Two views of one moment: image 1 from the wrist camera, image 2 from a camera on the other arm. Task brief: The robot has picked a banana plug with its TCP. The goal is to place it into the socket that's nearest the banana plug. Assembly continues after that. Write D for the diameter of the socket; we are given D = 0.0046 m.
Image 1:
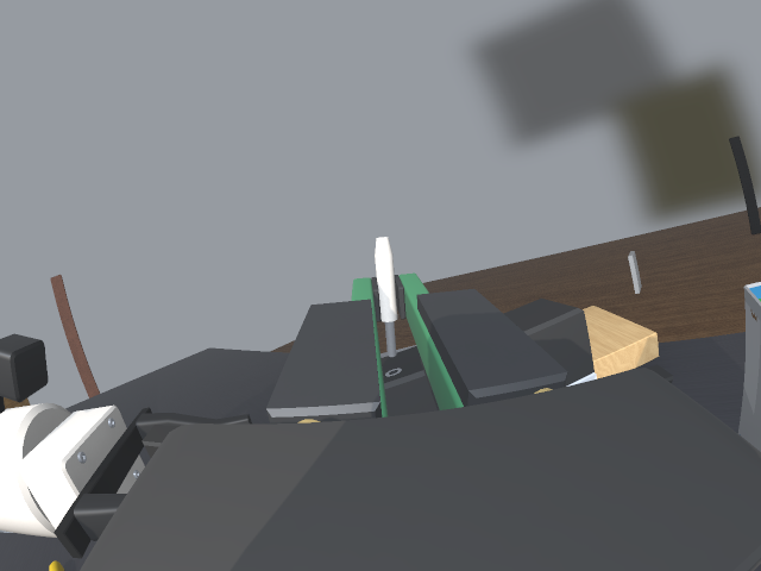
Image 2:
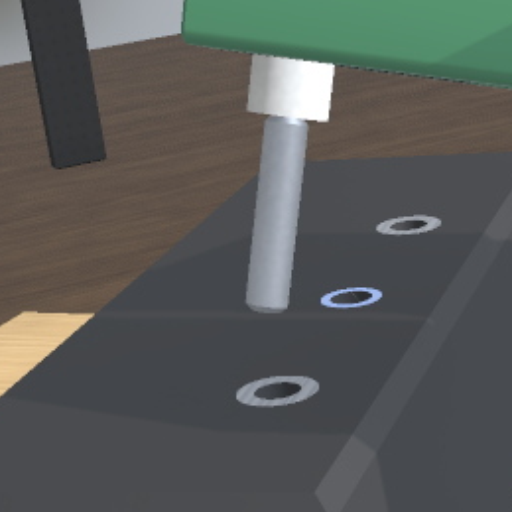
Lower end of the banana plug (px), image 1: (392, 356)
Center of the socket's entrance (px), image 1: (393, 372)
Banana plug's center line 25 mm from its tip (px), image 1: (387, 303)
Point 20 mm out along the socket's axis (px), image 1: (378, 332)
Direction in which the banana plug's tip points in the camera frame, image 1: [0.09, 0.96, 0.26]
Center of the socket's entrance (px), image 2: (277, 391)
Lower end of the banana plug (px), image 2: (265, 310)
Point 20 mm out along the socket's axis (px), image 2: (249, 183)
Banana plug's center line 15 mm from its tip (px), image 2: (283, 149)
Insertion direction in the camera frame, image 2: [0.10, 0.90, 0.43]
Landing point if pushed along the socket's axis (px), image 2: (275, 383)
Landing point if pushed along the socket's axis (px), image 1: (397, 370)
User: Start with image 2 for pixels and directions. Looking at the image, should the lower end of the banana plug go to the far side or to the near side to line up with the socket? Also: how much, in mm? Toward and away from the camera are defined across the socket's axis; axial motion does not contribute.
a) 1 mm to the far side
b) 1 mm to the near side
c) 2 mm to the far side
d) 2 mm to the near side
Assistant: d
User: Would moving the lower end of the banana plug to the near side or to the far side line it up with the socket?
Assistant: Near side
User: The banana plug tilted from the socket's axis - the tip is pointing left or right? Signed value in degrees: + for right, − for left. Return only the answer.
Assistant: -14.1
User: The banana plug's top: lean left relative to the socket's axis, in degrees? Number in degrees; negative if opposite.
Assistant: -14.1
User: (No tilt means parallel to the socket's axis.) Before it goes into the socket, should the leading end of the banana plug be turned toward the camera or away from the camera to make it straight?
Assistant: away
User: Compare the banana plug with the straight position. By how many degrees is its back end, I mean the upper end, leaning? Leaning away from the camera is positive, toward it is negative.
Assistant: +9.9°
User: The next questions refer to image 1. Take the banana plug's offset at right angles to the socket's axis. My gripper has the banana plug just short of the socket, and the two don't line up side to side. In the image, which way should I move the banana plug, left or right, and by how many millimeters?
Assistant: Left, 2 mm
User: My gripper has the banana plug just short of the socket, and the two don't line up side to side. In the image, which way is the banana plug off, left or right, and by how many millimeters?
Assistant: Right, 2 mm
